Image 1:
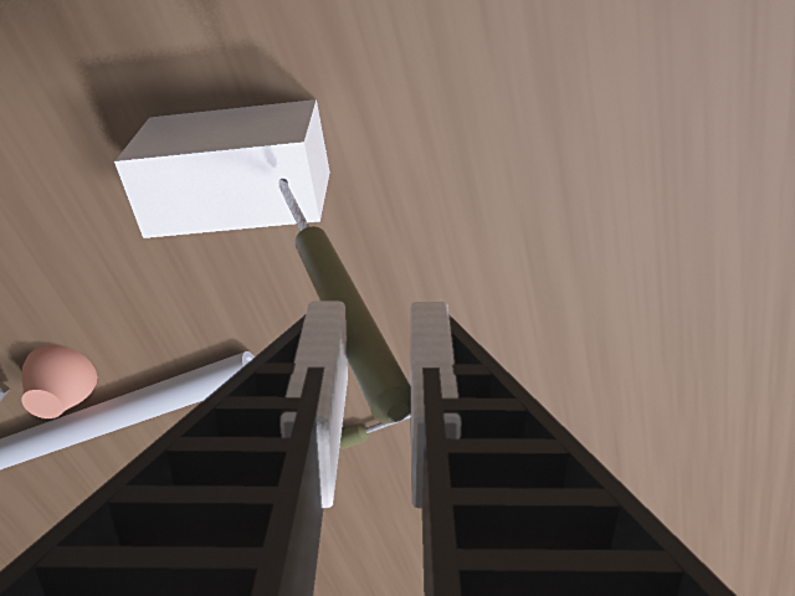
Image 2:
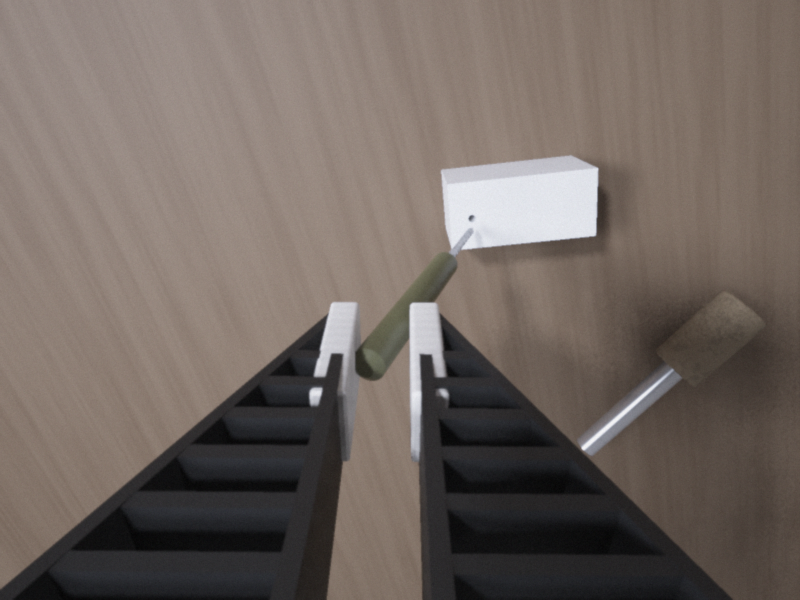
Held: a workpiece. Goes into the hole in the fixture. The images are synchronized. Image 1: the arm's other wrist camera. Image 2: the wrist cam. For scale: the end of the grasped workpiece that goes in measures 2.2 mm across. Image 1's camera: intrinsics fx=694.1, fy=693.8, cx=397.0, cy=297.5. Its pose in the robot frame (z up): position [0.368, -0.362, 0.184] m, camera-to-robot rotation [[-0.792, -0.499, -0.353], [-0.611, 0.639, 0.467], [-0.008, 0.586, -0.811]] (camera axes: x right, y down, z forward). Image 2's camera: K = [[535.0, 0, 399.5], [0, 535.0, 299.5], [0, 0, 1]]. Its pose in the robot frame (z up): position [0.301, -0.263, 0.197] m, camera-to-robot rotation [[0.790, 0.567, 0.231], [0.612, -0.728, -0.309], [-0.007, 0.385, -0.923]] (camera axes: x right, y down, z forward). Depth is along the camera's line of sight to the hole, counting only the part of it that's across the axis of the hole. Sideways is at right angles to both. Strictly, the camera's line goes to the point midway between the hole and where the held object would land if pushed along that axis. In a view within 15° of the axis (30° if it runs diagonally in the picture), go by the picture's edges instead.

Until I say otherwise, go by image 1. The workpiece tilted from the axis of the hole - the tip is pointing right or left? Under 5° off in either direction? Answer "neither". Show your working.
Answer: Tip at (280, 180)
50 mm back along its center line: (332, 284)
If it were straight, that would be at (241, 304)
The difference has a component of 80.8 px right
At about 5.53 px/mm, that's 80.8 / 5.53 = 14.6 mm
Its tail end leans asin(14.6 / 50) = 17° that way, so its tip points left
So: Left

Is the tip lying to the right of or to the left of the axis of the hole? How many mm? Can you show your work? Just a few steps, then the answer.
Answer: Tip at (280, 180), hole at (283, 182)
Gap along the axis ≈ 3.5 mm
Pushed straight in, it lands at (282, 174)
Its miss has a component of 3.0 px left
Scale that way ≈ 4.16 px/mm
Offset = 3.0 / 4.16 = 0.7 mm
So: Left, 0.7 mm

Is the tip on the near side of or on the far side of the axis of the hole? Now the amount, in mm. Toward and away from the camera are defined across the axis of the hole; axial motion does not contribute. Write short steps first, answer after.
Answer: Image 1: tip at (280, 180), hole at (283, 182)
Image 2: tip at (472, 228), hole at (472, 218)
Let g be the gap along the axis, d the offset away from image 1's camera, and s the offset to the right in image 1
s ≈ -0.7 mm
In image 1 it looks -0.2 mm out along the axis: 0.47 g + 0.88 d = -0.2
In image 2 it looks 2.8 mm out along the axis: 0.27 g - 0.64 d - 0.72 s = 2.8
Solving: g = 3.5 mm, d = -2.1 mm
So: Near side, 2.1 mm

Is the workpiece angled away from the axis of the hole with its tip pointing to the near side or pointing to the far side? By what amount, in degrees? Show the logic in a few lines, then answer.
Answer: Tip at (280, 180)
50 mm back along its center line: (332, 284)
If it were straight, that would be at (241, 304)
The difference has a component of 36.6 px to the near side
At about 4.41 px/mm, that's 36.6 / 4.41 = 8.3 mm
Its tail end leans asin(8.3 / 50) = 10° that way, so its tip points to the far side
So: Far side, 10°
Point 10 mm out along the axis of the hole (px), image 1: (277, 202)
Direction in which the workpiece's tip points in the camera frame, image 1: [-0.33, -0.51, 0.79]
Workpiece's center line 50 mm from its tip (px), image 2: (425, 289)
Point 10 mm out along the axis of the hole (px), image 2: (475, 226)
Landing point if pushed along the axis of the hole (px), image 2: (471, 225)

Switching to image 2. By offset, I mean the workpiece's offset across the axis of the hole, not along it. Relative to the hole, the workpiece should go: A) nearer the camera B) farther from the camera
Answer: A
